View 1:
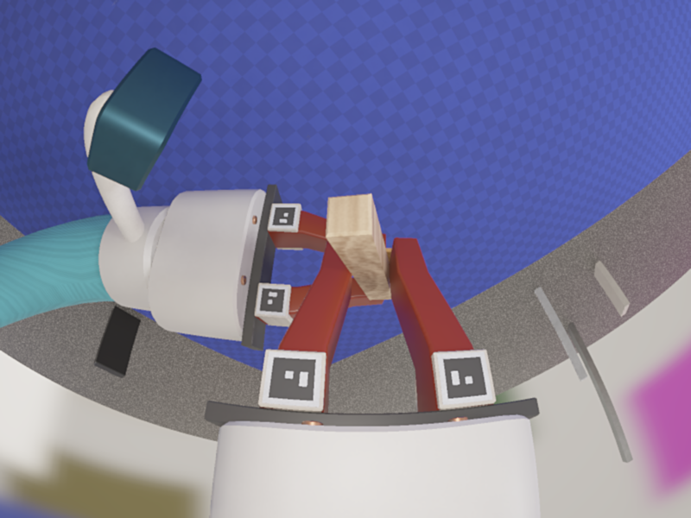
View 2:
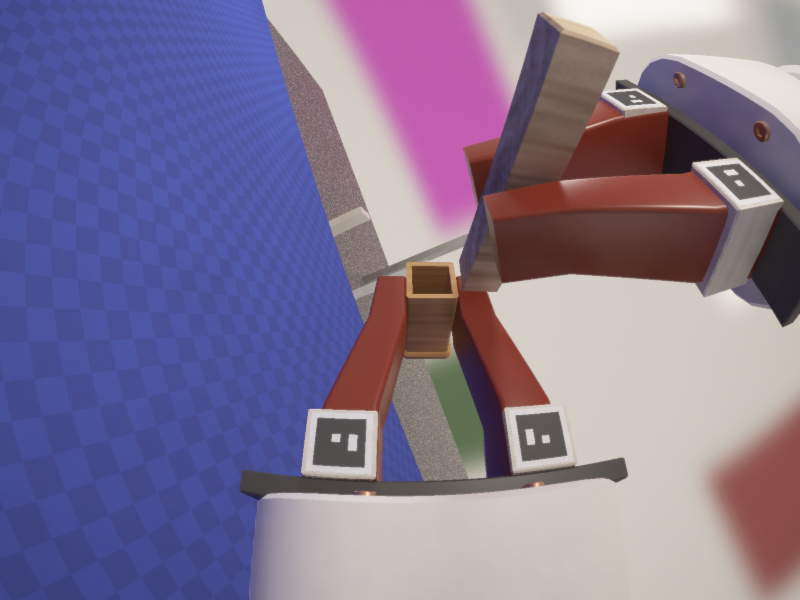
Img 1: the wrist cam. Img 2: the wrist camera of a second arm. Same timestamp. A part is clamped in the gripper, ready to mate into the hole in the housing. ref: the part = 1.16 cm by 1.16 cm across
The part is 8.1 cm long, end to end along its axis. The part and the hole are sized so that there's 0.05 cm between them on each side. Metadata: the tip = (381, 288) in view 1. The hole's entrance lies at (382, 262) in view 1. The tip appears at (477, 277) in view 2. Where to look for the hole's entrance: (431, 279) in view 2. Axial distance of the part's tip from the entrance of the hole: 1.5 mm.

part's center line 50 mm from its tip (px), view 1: (366, 254)
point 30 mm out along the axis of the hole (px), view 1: (389, 236)
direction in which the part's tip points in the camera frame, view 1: [0.21, 0.33, 0.92]
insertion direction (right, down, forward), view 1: [0.00, 0.38, 0.92]
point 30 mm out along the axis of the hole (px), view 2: (438, 201)
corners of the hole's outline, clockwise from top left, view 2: (411, 265), (448, 265), (452, 293), (412, 293)
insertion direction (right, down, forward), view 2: [0.00, 0.65, 0.76]
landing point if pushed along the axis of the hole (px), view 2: (476, 280)
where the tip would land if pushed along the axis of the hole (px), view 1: (380, 289)
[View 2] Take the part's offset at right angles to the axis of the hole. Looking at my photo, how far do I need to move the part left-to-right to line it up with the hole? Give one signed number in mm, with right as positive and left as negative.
-14.7 mm
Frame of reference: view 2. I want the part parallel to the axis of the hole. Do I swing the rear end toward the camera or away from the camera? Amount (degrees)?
away, 11 degrees
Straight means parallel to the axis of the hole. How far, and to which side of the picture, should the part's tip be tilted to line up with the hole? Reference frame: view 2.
6° to the right
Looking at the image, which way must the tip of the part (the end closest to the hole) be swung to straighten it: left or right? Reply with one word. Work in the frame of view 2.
right
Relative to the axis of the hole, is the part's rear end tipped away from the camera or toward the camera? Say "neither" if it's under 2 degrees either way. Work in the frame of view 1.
toward
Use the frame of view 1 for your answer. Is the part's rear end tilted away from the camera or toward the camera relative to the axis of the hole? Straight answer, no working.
toward
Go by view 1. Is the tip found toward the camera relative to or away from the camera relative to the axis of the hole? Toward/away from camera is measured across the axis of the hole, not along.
toward
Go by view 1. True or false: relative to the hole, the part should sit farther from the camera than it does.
True
